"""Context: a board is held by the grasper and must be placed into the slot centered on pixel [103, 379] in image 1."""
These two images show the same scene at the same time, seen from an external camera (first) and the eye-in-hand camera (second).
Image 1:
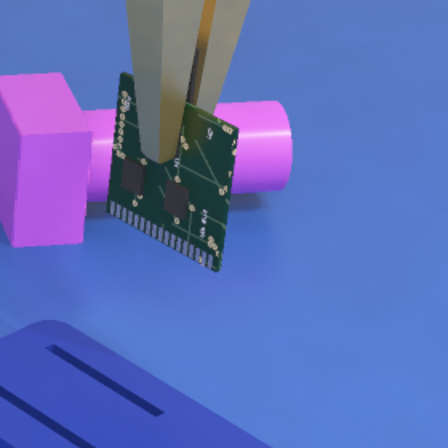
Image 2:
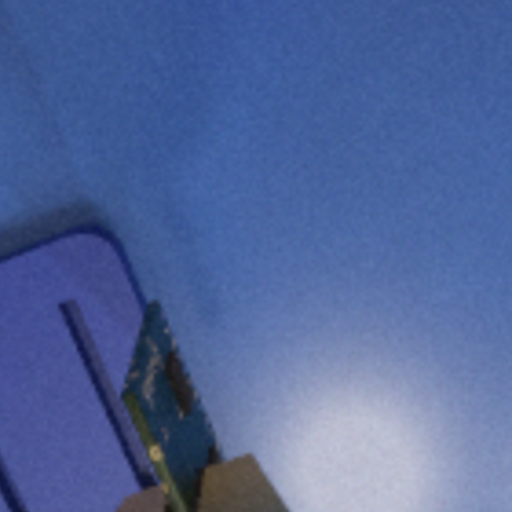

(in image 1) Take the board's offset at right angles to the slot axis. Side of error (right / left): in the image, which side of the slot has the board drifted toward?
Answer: Right

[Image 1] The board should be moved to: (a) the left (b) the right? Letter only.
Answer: a

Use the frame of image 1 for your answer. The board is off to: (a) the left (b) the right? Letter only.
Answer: b

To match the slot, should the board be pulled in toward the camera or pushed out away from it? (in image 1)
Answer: Pulled in

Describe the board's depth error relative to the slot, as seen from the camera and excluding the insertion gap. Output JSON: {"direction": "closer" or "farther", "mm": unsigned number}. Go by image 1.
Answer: {"direction": "farther", "mm": 15.8}
